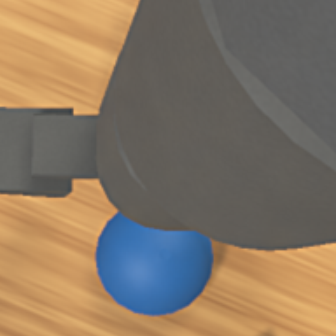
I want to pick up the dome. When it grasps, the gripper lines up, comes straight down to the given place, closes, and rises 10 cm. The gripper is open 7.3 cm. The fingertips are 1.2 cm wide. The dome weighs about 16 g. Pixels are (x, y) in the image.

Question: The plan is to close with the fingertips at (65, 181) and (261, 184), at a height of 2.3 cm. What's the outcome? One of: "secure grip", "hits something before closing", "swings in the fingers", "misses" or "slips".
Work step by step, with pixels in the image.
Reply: Way in: clear.
Between the pads: nothing. They close 1.2 cm short of it.
Answer: misses
